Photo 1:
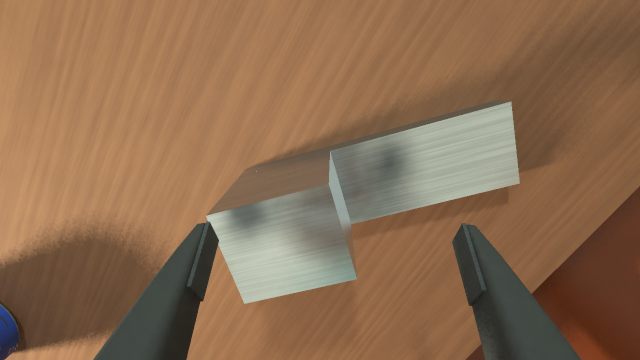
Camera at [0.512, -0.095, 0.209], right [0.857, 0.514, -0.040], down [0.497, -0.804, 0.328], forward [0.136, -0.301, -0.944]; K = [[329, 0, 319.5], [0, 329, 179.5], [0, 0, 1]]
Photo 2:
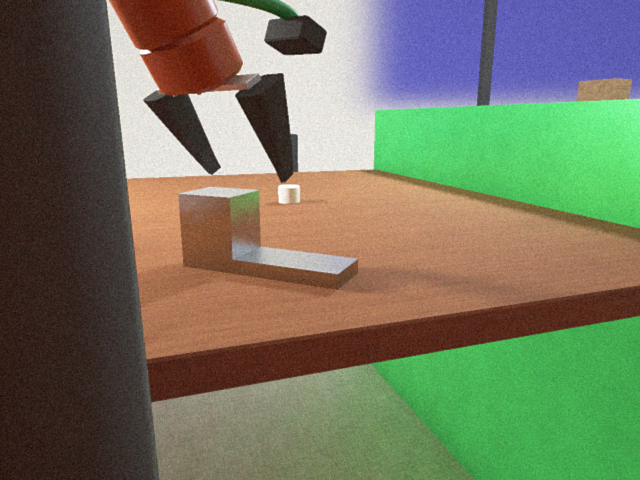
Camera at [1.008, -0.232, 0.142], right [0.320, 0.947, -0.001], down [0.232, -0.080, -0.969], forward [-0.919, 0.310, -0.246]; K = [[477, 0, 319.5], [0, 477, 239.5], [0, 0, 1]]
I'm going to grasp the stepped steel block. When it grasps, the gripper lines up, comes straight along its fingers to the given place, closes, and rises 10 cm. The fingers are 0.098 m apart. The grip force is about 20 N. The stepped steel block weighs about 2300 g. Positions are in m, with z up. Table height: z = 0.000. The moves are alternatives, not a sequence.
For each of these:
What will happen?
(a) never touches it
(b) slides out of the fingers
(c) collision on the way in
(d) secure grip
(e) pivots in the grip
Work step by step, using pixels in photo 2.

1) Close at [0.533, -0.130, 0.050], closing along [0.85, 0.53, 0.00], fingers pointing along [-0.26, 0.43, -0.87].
Open fingertips: [235, 206] and [303, 217]
Their height above the table: 0.050 m
Way in: a finger hits the stepped steel block at [218, 187].
Answer: c

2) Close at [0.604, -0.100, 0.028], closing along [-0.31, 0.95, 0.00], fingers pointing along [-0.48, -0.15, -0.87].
Open fingertips: [270, 255] and [356, 238]
Their height above the table: 0.028 m
Way in: clear.
Between the pads: nothing. They close 0.012 m short of it.
Answer: a
